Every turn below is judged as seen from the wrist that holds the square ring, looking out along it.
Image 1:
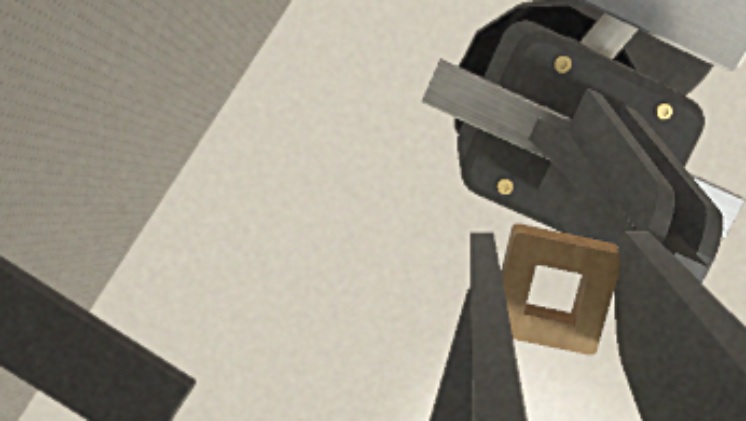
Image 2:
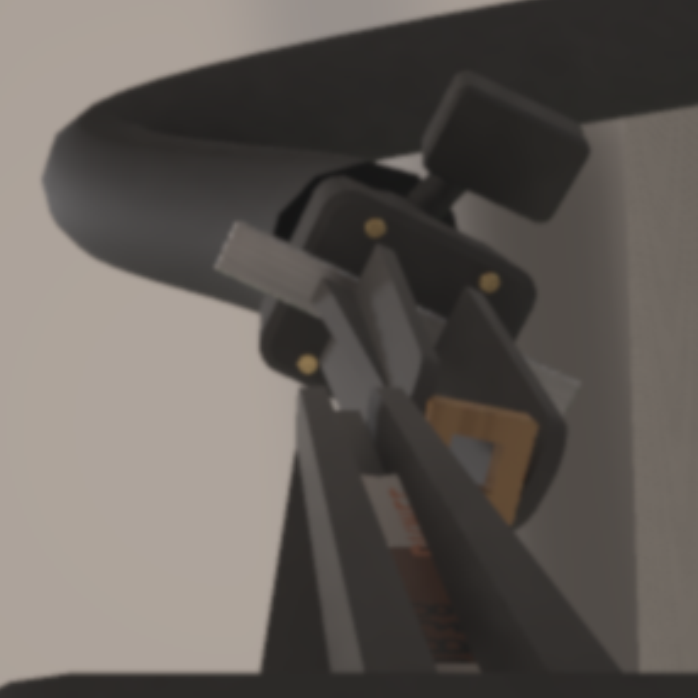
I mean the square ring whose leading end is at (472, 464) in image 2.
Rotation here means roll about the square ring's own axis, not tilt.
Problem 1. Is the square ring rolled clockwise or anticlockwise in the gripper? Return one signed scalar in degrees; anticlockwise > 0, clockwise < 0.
-13

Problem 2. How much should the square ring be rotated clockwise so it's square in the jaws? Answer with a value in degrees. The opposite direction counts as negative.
-13
